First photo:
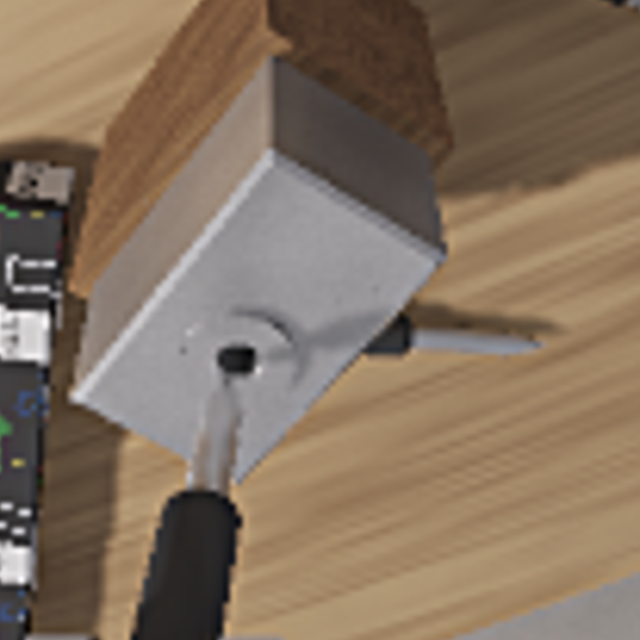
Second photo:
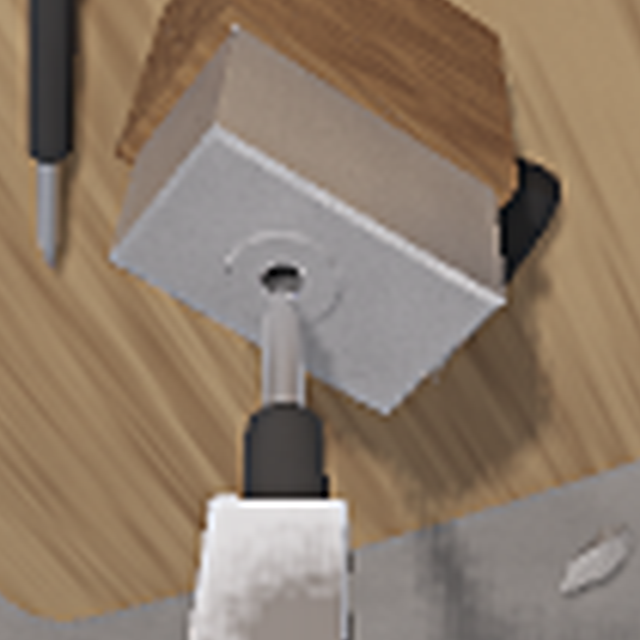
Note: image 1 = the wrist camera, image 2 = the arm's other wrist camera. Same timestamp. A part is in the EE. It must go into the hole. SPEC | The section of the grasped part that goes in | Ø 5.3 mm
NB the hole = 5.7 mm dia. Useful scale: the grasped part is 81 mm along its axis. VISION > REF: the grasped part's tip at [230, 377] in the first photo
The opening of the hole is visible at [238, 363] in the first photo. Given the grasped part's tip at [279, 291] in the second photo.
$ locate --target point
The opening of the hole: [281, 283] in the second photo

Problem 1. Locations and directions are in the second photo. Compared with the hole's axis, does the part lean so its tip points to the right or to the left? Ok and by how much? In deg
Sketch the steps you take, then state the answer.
Tip at [279, 291]
30 mm back along its center line: [284, 431]
If it were straight, that would be at [262, 446]
The difference has a component of 20.3 px to the right
At about 8.42 px/mm, that's 20.3 / 8.42 = 2.4 mm
Its rear end leans asin(2.4 / 30) = 5° that way, so its tip points to the left
Final answer: left, 5°
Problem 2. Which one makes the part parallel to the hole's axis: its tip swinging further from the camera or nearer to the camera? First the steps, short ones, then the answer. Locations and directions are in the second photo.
Tip at [279, 291]
30 mm back along its center line: [284, 431]
If it were straight, that would be at [262, 446]
The difference has a component of 16.3 px nearer to the camera
At about 5.85 px/mm, that's 16.3 / 5.85 = 2.8 mm
Its rear end leans asin(2.8 / 30) = 5° that way, so its tip points further from the camera
Final answer: nearer
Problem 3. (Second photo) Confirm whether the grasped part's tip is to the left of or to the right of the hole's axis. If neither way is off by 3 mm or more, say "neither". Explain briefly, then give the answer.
Tip at [279, 291], hole at [281, 283]
Gap along the axis ≈ 3.1 mm
Pushed straight in, it lands at [281, 277]
Its miss has a component of 1.0 px to the left
Scale that way ≈ 7.2 px/mm
Offset = 1.0 / 7.2 = 0.1 mm
Final answer: neither
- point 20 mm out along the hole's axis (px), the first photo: [234, 462]
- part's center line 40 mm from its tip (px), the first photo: [189, 574]
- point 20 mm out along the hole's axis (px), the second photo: [270, 379]
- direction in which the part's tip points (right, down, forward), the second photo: [-0.11, -0.40, 0.91]
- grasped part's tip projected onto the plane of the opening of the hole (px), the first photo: [231, 363]
